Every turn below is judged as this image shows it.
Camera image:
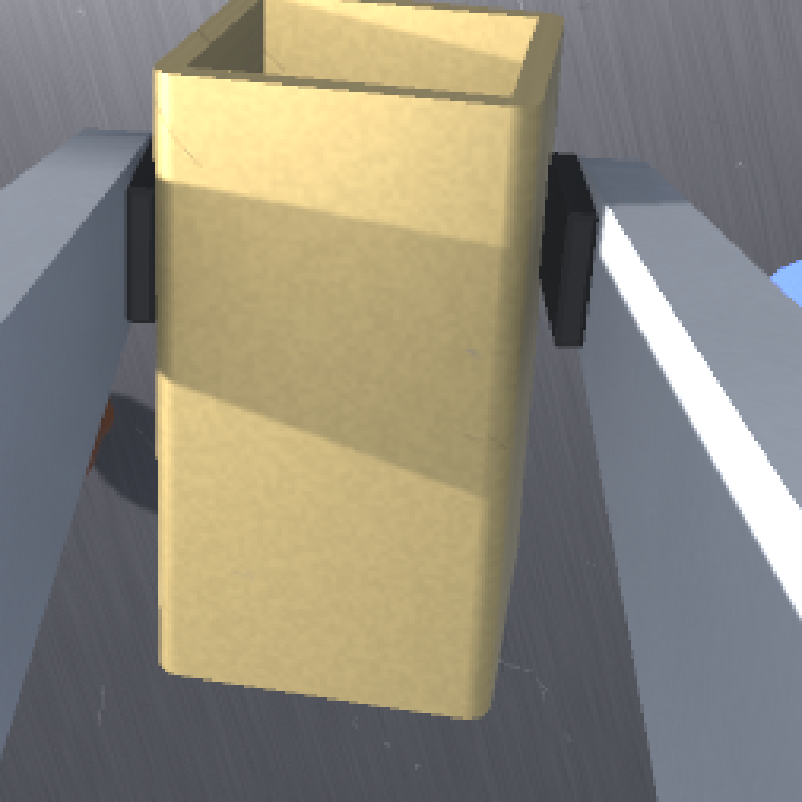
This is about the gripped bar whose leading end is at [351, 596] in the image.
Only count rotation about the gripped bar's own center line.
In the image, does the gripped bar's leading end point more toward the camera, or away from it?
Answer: away

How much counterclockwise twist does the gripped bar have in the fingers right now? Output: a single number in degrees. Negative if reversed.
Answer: -10

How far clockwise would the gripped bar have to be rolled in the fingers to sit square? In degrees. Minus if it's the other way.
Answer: -10
